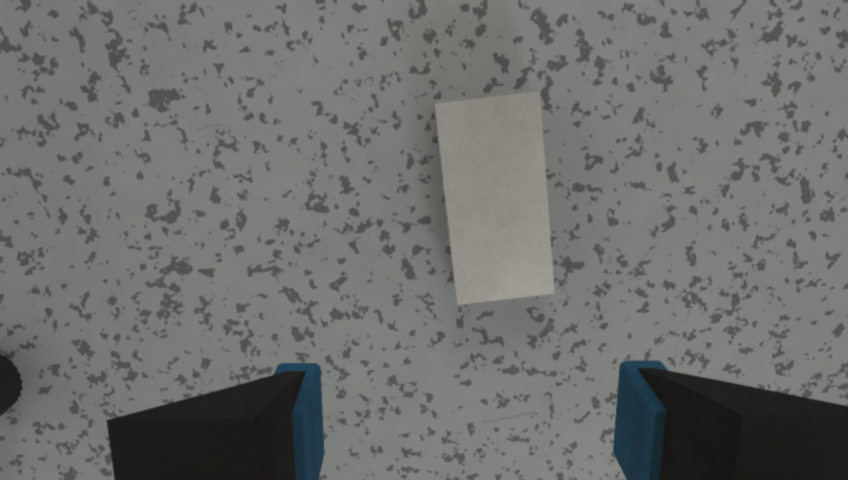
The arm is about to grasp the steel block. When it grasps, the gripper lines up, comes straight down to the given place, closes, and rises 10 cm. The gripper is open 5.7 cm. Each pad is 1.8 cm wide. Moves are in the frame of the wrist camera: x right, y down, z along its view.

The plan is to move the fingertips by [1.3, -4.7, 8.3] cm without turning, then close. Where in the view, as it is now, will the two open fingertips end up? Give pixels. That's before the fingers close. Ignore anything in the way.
[404, 196] and [584, 195]

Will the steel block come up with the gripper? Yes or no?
Yes
